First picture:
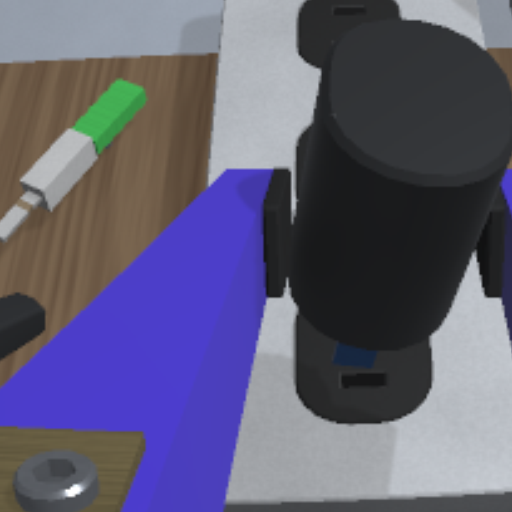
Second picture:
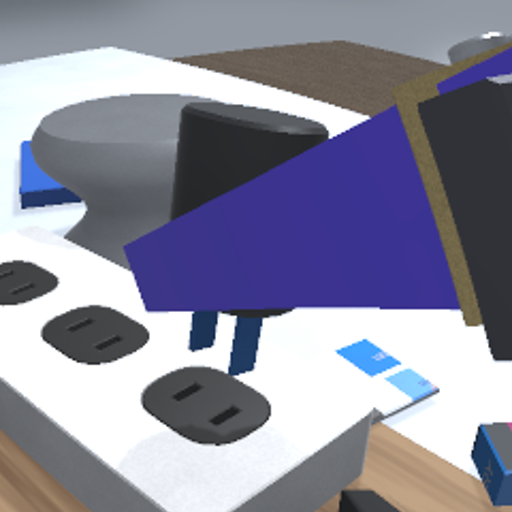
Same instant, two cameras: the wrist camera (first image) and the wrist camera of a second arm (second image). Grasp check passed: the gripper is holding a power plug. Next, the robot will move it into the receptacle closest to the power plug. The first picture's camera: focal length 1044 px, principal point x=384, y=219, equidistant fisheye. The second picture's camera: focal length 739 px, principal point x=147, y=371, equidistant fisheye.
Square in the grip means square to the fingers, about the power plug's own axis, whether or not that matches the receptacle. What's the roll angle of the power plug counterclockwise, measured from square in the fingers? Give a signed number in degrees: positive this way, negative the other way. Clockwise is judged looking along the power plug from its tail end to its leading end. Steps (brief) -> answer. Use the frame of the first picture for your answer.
Across its leading end, its midline runs from x=333, y=327 to x=372, y=331
Square in the fingers, that would run from x=333, y=327 to x=372, y=332
So it's rolled about 0°
Answer: 0

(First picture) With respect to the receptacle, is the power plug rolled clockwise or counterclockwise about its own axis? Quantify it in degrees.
clockwise, 3°

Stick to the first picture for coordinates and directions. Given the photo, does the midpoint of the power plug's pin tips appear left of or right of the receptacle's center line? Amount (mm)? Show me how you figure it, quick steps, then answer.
Leading end at x=352, y=329, receptacle at x=361, y=348
Gap along the axis ≈ 15.3 mm
Pushed straight in, it lands at x=354, y=379
Its miss has a component of 8.3 px left
Scale that way ≈ 5.75 px/mm
Offset = 8.3 / 5.75 = 1.4 mm
Answer: left, 1.4 mm

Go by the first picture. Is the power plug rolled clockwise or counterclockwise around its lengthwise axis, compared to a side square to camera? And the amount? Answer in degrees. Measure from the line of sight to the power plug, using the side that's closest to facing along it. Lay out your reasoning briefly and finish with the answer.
Across its leading end, its midline runs from x=333, y=327 to x=372, y=331
Square to the camera, that would run from x=333, y=324 to x=371, y=335
So it's rolled about 12° counterclockwise
Answer: counterclockwise, 12°

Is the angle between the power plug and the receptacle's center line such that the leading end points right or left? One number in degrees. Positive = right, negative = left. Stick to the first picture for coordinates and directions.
-11

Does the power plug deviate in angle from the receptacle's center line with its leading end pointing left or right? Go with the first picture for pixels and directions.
left

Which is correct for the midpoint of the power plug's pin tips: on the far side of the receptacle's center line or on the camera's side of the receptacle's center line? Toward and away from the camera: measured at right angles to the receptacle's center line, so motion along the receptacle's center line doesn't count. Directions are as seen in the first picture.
camera's side

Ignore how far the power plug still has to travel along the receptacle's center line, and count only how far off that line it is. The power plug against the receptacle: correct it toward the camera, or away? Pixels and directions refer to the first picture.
away
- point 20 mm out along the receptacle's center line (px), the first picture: x=359, y=280
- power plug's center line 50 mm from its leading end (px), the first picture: x=417, y=104
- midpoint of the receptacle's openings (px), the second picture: x=205, y=402
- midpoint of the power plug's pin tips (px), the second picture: x=220, y=360
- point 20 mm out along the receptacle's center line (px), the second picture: x=204, y=328
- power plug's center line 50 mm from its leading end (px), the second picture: x=253, y=125
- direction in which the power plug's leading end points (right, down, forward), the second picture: [-0.09, 0.88, 0.46]
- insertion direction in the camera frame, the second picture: [0.05, 0.83, 0.56]
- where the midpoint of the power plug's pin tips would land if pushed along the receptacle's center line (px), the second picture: x=219, y=417

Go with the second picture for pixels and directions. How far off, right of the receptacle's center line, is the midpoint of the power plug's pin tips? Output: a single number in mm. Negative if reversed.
+3.4
